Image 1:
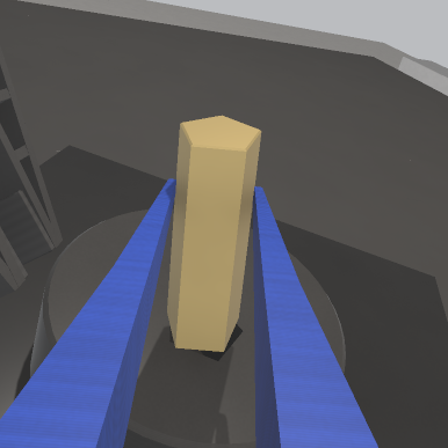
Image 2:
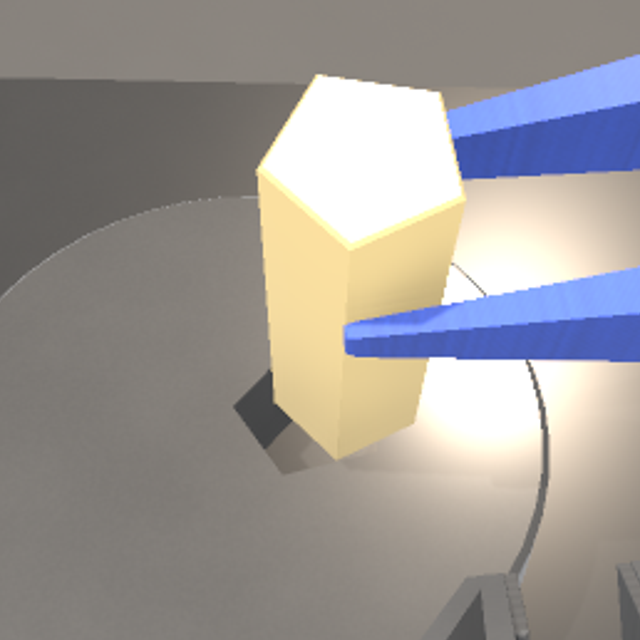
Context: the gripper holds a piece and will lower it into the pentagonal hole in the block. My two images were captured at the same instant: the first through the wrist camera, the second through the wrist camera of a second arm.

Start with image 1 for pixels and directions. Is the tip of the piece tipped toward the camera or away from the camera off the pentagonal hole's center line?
away
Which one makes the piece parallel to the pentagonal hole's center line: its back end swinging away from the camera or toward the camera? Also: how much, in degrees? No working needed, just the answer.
2.4° away
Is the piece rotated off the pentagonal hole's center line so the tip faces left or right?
right
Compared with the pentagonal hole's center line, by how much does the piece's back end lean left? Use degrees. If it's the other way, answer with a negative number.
9.3
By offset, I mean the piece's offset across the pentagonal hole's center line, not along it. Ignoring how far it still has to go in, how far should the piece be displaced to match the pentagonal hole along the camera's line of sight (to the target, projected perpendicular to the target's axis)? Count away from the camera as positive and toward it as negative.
+5.6 mm
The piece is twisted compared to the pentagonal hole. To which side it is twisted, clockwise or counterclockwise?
Counterclockwise
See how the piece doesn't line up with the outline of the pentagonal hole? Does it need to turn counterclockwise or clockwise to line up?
clockwise
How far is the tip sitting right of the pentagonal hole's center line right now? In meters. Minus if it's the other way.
-0.0005
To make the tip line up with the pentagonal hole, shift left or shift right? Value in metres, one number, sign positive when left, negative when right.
-0.0005
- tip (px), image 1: (201, 325)
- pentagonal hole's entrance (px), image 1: (203, 325)
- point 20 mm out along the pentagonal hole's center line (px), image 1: (219, 272)
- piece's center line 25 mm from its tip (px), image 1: (208, 253)
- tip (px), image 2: (347, 393)
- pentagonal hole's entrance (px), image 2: (312, 408)
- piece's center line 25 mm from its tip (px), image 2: (353, 318)
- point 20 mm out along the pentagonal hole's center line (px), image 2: (307, 335)
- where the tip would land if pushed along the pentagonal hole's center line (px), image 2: (348, 411)
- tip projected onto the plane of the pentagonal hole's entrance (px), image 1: (197, 339)
